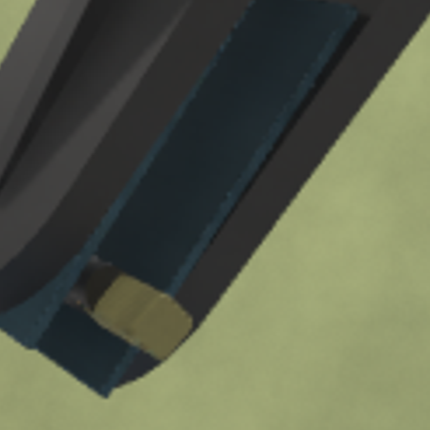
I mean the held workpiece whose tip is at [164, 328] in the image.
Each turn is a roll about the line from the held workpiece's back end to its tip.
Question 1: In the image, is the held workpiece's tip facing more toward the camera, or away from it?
toward
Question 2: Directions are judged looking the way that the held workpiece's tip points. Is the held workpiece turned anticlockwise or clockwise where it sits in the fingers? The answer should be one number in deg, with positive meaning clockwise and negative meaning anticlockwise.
-7
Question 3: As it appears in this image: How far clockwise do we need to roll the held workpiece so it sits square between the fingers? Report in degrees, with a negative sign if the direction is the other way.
-7
